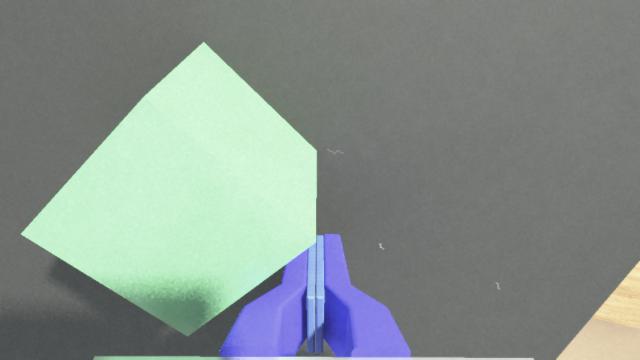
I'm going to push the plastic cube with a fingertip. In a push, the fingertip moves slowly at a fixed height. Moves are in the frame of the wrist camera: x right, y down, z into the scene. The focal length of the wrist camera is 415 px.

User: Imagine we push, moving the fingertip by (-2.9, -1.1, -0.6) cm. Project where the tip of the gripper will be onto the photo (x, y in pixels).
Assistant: (223, 231)

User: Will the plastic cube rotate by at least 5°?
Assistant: Yes.
